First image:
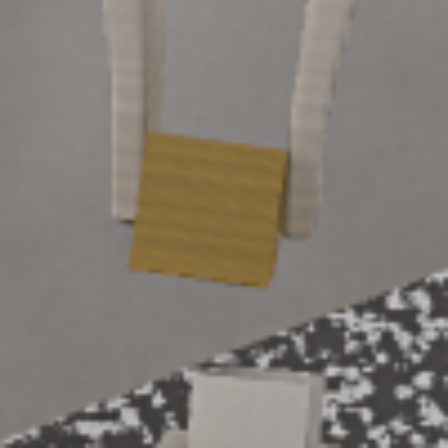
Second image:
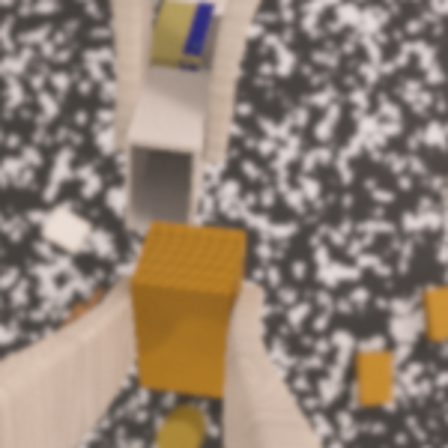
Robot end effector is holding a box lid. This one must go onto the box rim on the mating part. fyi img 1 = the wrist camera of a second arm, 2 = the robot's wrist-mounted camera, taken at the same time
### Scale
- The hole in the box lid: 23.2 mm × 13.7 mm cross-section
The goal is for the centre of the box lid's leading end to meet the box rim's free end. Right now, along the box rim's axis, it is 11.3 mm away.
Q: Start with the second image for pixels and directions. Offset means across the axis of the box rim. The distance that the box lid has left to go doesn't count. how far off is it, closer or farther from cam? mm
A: farther, 9.0 mm
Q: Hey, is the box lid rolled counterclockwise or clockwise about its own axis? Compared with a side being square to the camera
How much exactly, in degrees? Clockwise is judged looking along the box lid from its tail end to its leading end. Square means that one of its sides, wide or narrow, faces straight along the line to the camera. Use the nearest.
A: Counterclockwise, 12 degrees
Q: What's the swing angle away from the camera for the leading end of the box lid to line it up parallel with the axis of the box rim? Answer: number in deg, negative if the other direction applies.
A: -4
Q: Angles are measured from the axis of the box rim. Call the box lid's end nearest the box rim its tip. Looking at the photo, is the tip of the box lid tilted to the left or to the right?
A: To the right.
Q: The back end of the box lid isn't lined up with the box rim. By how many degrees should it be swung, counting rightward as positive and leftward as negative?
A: +4°
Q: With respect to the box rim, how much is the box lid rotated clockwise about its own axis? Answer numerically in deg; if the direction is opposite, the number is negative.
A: -5
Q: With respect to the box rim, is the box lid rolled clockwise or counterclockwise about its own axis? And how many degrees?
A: Counterclockwise, 5 degrees
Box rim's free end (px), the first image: (263, 374)
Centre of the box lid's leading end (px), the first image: (206, 272)
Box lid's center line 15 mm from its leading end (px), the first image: (223, 153)
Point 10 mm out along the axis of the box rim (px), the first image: (271, 289)
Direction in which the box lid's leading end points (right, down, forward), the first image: [-0.15, 0.98, 0.11]
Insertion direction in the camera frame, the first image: [-0.10, 0.99, 0.04]
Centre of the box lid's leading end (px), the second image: (199, 279)
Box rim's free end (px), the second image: (159, 190)
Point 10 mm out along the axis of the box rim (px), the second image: (150, 227)
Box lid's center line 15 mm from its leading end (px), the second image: (183, 338)
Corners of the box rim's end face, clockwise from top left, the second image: (126, 137), (198, 148), (190, 238), (124, 228)
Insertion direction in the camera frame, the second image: [0.04, -0.68, 0.73]
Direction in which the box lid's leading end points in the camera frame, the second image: [0.08, -0.62, 0.78]
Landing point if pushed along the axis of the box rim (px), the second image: (207, 236)
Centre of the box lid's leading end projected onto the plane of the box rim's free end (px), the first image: (198, 362)
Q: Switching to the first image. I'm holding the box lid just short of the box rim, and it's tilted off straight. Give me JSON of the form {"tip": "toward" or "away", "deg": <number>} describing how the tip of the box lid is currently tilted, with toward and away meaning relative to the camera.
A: {"tip": "away", "deg": 4}
